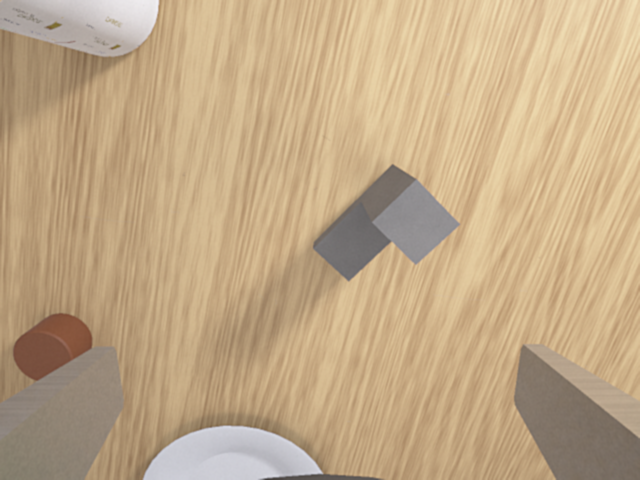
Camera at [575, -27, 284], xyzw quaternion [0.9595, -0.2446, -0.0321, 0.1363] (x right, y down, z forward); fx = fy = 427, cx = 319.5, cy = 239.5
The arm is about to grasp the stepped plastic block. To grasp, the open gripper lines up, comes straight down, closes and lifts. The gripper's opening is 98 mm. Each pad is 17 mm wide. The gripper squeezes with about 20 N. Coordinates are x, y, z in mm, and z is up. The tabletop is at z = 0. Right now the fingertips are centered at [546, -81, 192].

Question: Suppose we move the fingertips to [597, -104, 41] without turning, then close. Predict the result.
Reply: It's held firmly, and lifts cleanly.

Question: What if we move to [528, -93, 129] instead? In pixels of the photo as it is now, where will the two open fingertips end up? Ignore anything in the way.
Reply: [171, 327] and [416, 326]

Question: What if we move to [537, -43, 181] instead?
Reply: [24, 250] and [412, 248]

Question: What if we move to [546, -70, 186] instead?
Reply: [105, 329] and [491, 327]
